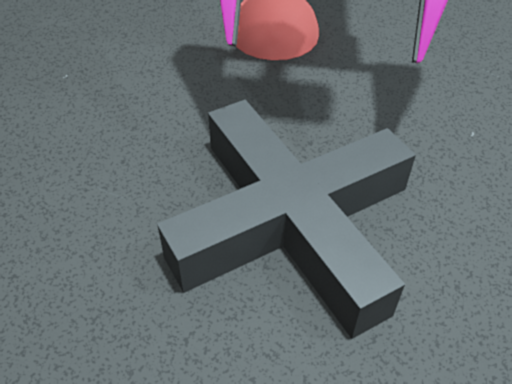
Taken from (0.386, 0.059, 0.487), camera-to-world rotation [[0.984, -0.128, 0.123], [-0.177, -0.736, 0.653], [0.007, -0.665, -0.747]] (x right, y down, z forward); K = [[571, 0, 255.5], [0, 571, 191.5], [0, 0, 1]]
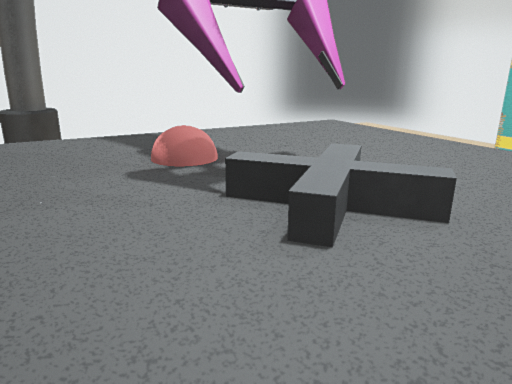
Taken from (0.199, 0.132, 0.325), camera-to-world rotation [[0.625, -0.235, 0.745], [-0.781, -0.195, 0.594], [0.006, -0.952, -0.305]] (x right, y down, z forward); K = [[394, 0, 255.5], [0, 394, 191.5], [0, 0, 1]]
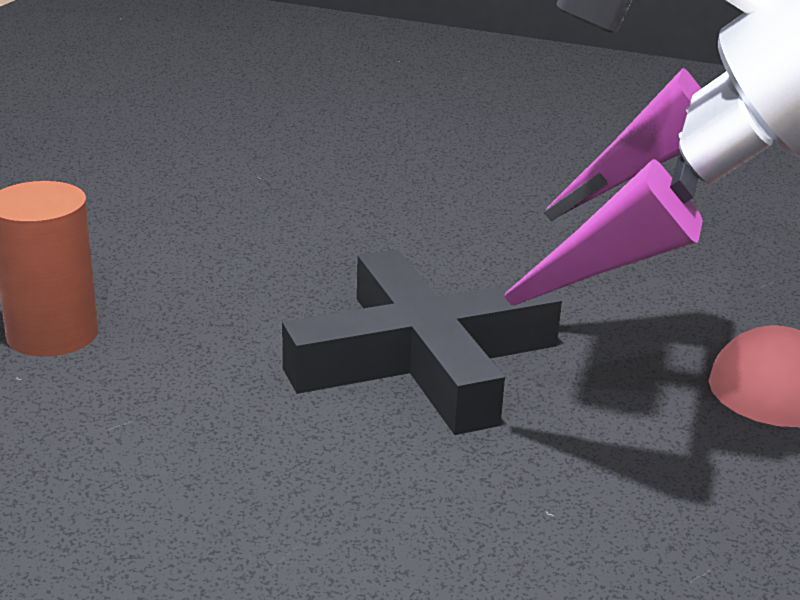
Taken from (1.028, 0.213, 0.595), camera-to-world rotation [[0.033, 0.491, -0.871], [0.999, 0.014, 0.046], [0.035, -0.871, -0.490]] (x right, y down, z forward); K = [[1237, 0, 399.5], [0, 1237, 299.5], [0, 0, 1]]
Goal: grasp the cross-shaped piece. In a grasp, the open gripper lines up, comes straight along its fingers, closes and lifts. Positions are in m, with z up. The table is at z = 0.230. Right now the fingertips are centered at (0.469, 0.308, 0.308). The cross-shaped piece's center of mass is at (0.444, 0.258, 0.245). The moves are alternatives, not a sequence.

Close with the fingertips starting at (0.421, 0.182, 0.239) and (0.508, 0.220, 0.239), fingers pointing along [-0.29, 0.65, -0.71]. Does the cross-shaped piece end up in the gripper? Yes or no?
Yes

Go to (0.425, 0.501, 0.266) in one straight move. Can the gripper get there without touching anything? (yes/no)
yes

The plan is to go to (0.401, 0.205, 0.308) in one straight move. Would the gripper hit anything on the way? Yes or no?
No
